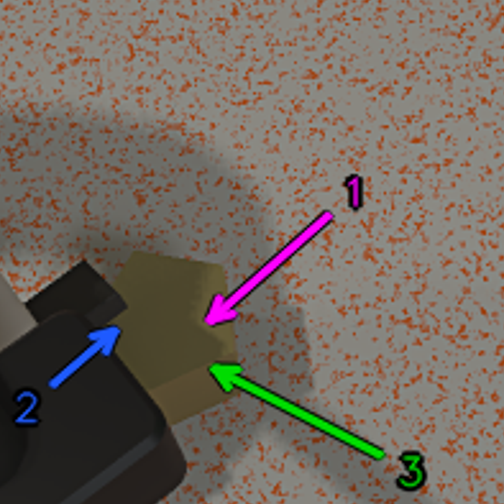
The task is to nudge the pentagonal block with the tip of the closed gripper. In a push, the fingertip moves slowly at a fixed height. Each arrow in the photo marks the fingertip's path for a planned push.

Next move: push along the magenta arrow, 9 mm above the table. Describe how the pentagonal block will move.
It slides along with almost no turn.
